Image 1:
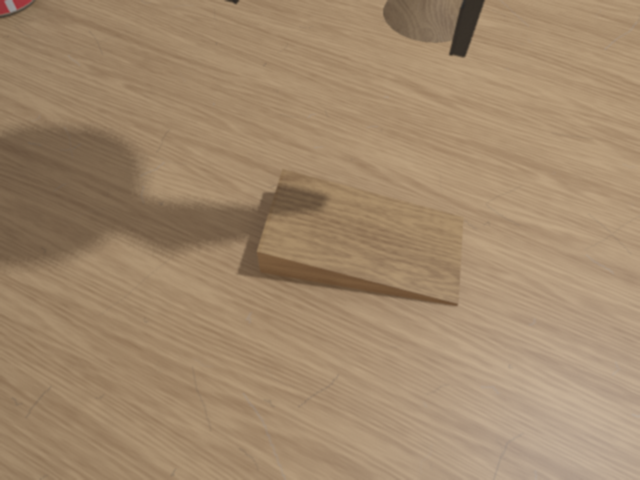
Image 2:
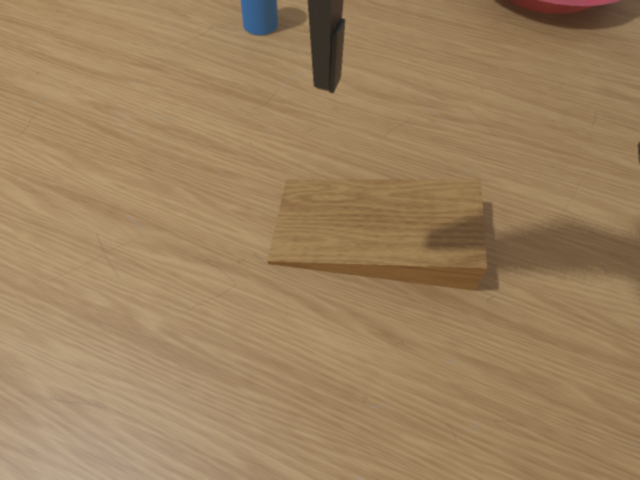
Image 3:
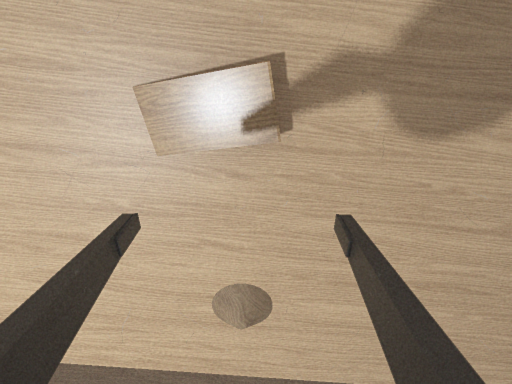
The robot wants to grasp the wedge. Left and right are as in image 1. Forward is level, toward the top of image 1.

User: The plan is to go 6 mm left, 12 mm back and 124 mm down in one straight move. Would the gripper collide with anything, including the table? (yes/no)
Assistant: yes
